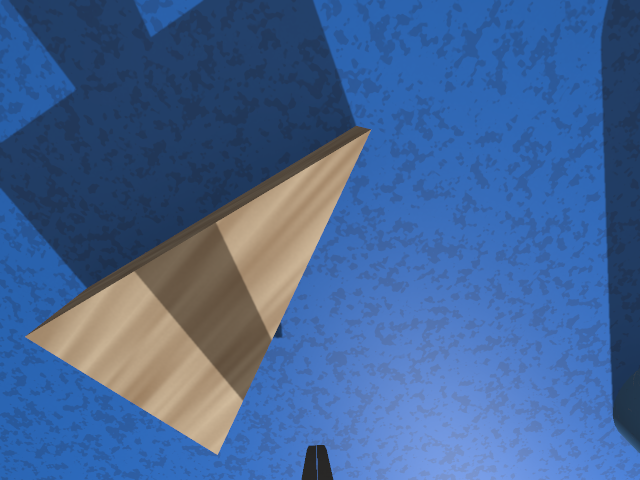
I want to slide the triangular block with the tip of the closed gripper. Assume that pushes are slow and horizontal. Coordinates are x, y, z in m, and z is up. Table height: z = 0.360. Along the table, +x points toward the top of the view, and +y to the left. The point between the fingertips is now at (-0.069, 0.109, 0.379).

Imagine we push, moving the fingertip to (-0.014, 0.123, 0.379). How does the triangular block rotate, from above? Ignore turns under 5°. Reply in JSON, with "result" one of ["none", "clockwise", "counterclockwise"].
{"result": "counterclockwise"}

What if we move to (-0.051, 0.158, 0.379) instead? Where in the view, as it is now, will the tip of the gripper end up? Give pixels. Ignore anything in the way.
(128, 402)
